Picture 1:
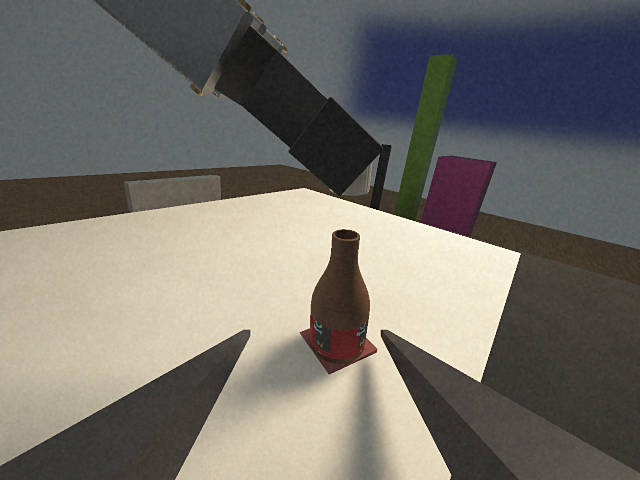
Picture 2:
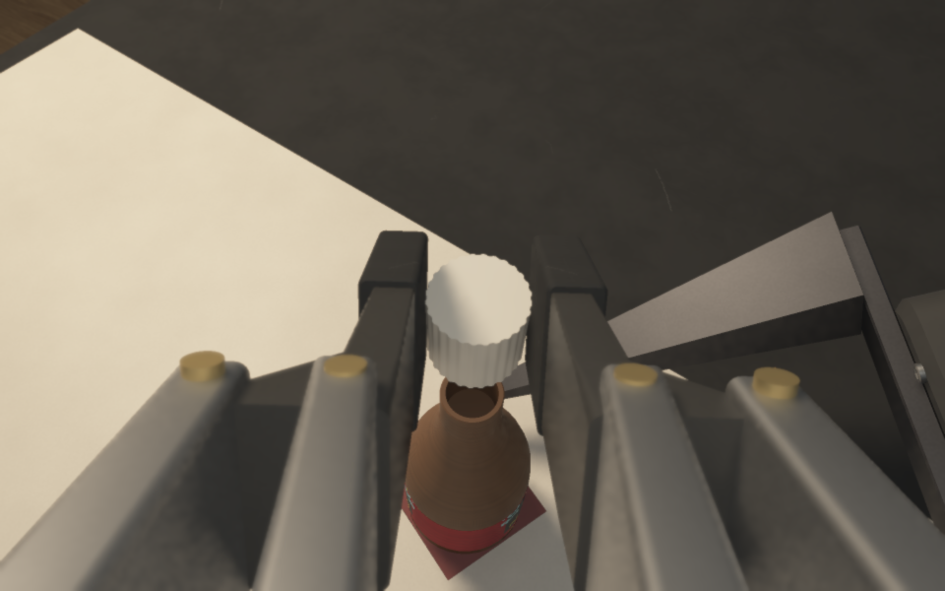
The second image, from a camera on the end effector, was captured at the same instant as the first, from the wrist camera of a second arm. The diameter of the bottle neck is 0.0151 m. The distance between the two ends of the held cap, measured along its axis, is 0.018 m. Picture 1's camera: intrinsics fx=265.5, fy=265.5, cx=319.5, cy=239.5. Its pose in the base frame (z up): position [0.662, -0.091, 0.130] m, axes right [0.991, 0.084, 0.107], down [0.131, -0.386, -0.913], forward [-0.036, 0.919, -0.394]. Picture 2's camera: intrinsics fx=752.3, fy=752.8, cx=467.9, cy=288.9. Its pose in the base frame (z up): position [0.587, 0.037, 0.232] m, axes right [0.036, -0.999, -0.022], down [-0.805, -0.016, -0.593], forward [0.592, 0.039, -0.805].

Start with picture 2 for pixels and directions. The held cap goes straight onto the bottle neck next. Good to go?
Yes. It's lined up and straight, so guide it straight on.
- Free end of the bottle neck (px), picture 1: (346, 234)
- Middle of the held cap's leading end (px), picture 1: (349, 189)
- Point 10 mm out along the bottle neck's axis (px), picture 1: (347, 217)
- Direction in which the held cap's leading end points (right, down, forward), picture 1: [-0.03, 0.90, 0.44]
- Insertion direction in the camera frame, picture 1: [-0.03, 0.90, 0.44]
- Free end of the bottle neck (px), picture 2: (472, 392)
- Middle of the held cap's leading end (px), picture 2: (475, 344)
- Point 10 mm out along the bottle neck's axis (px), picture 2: (473, 373)
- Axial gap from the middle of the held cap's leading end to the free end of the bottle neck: 24.3 mm
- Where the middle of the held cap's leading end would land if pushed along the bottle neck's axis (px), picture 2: (471, 394)
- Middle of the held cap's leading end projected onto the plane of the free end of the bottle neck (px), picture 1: (345, 234)
